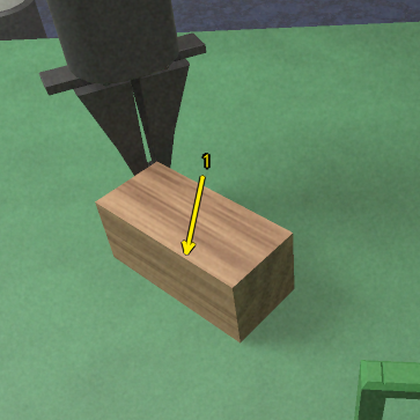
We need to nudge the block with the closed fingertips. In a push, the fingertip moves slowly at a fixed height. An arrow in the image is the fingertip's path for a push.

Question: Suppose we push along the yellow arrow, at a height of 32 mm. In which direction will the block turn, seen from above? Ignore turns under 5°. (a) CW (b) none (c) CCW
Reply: c
